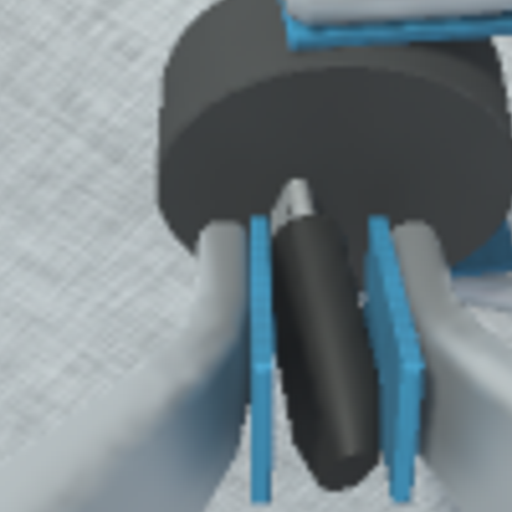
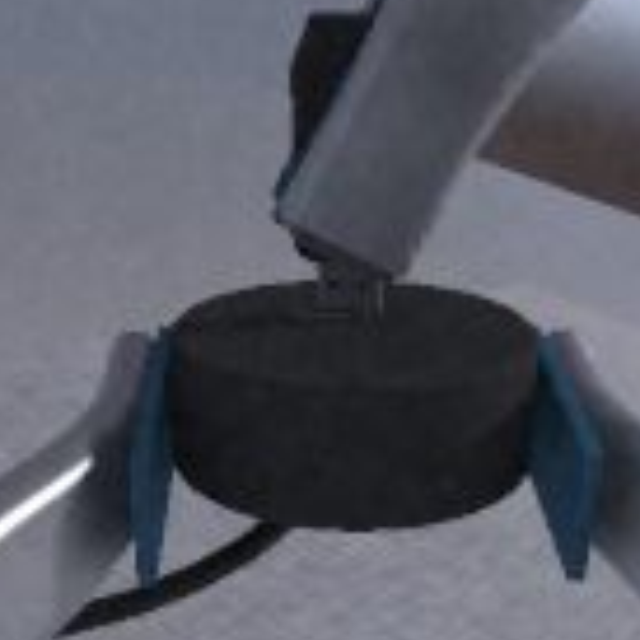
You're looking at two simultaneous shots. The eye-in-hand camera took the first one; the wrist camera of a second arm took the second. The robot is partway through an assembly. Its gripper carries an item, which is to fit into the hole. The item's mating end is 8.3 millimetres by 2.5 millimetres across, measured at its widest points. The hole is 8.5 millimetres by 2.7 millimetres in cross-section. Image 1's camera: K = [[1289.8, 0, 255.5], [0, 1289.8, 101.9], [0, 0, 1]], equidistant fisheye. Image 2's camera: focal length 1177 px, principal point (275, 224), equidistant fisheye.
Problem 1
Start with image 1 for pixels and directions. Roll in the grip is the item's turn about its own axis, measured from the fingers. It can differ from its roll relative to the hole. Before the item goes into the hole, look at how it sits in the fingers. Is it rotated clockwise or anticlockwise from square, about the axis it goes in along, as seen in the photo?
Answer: It's rotated clockwise from square.
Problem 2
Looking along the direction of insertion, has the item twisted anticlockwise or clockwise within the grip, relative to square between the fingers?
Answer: clockwise
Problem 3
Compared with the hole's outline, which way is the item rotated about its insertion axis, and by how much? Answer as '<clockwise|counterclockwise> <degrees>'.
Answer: clockwise 18
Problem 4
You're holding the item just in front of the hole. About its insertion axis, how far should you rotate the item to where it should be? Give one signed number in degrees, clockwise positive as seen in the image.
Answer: -18°
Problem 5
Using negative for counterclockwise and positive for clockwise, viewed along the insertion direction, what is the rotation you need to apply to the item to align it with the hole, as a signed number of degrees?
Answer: -18°
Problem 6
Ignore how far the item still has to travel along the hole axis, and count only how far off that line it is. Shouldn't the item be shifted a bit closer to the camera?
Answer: No
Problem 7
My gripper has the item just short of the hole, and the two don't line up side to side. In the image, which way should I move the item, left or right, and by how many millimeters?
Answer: Right, 1 mm
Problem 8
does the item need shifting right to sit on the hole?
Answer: yes
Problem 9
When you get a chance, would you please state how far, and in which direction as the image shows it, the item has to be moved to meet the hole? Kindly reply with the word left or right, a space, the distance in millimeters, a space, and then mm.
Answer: right 1 mm
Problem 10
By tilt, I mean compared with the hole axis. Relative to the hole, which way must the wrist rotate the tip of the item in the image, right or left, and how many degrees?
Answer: Right, 9 degrees
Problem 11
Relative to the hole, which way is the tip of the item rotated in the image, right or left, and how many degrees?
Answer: Left, 9 degrees
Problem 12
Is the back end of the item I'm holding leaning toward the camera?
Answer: No.
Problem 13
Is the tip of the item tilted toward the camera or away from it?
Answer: toward
